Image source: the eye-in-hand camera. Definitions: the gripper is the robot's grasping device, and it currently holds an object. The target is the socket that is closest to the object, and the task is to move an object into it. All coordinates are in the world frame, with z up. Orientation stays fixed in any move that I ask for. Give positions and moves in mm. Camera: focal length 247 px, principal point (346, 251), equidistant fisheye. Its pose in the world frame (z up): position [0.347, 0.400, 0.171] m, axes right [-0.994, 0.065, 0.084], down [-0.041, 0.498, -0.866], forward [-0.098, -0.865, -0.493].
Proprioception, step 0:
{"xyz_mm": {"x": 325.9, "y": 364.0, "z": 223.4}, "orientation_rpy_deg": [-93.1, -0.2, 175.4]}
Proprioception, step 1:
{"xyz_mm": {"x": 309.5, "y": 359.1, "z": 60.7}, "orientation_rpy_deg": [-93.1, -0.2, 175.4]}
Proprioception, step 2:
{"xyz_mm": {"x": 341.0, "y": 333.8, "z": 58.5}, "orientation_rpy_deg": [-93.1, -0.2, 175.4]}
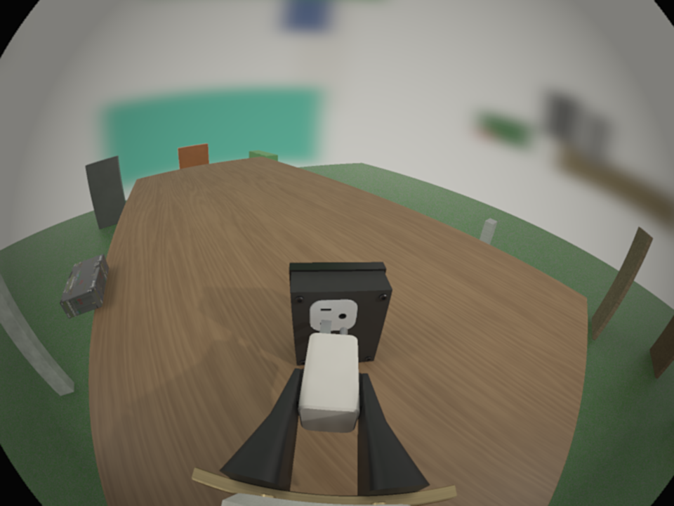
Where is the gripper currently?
{"x": 341.0, "y": 333.8, "z": 58.5}
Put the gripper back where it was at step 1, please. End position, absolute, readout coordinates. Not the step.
{"x": 309.5, "y": 359.1, "z": 60.7}
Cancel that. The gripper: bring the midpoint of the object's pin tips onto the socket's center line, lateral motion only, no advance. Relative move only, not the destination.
{"x": -0.2, "y": 0.0, "z": 2.6}
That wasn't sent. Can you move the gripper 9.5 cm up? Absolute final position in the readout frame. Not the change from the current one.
{"x": 341.0, "y": 333.8, "z": 153.5}
